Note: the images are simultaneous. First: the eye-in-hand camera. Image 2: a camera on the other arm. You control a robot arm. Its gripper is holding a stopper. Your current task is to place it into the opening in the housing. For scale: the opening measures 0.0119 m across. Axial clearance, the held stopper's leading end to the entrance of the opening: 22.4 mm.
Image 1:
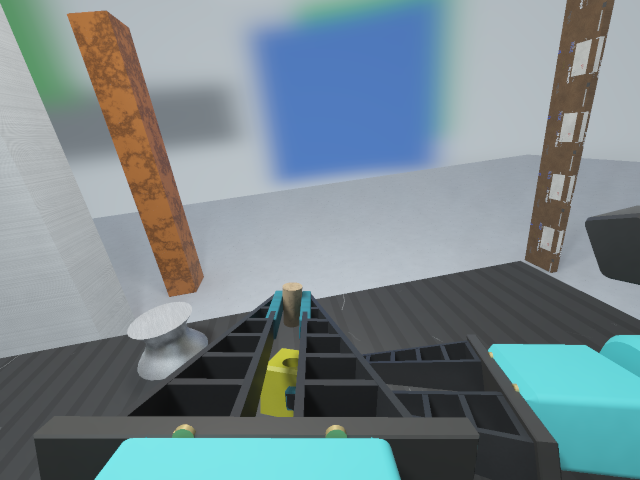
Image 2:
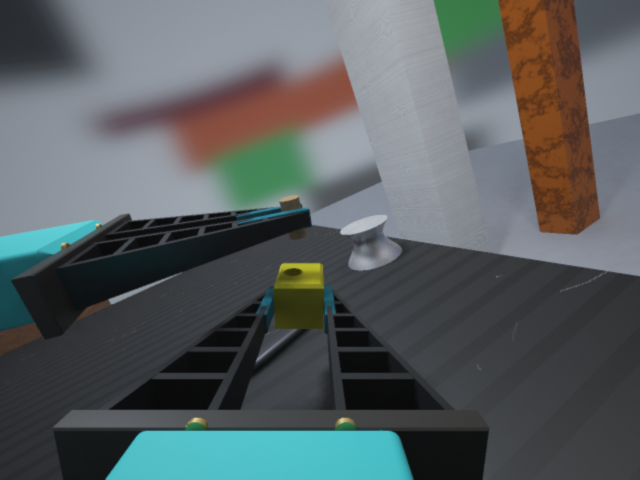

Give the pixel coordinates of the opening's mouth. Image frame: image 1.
(292, 362)
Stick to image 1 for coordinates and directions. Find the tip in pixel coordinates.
(292, 322)
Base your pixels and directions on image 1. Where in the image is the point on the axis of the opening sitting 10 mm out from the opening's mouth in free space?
(292, 345)
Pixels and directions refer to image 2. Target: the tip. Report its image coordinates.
(298, 236)
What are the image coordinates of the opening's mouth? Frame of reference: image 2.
(293, 271)
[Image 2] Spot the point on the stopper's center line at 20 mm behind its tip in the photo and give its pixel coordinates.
(290, 204)
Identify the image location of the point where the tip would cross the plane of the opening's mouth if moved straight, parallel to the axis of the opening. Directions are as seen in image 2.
(299, 270)
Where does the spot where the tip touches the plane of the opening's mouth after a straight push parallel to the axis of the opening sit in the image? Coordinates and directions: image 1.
(292, 359)
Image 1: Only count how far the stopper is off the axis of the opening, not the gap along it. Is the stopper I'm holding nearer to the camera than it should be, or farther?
It's farther than it should be.
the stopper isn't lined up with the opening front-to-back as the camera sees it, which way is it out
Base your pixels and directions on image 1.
back, away from the camera
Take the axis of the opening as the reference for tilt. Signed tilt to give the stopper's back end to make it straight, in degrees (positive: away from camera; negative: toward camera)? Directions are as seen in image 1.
+13°
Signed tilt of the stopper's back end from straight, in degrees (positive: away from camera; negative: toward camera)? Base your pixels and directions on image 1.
-13°
